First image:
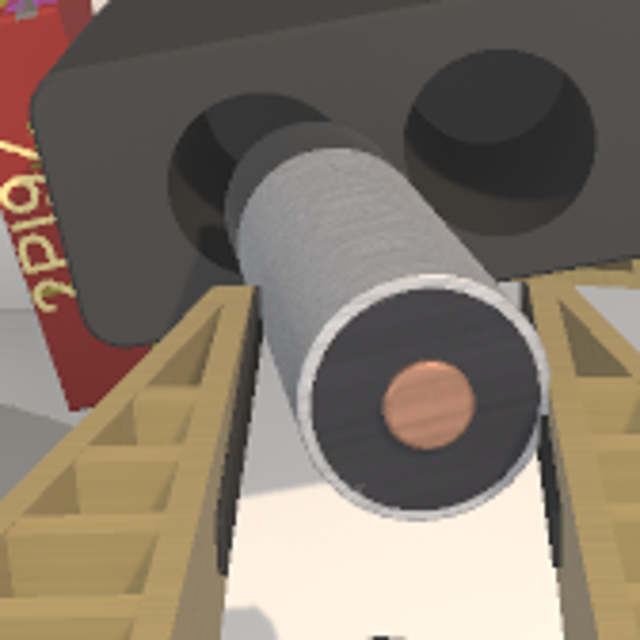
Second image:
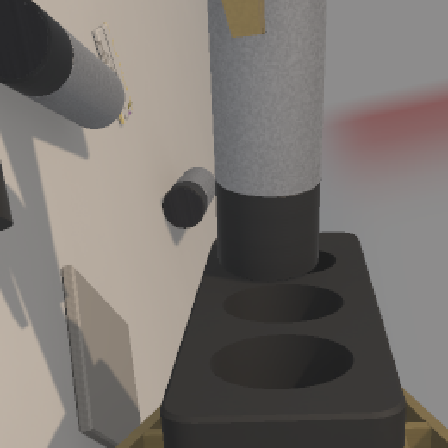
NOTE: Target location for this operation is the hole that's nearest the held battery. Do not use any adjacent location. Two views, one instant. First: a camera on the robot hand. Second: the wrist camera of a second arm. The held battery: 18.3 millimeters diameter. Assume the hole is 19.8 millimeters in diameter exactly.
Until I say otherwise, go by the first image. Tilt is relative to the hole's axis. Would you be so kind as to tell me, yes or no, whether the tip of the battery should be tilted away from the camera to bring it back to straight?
No
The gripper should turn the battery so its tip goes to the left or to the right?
So the tip goes to the right.
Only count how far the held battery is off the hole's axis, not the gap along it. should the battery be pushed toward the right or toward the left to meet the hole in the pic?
toward the left
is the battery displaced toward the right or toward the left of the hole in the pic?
toward the right
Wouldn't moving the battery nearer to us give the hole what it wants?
Yes
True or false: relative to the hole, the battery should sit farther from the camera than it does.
False
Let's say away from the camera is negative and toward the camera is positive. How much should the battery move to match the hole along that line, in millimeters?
+0.7 mm
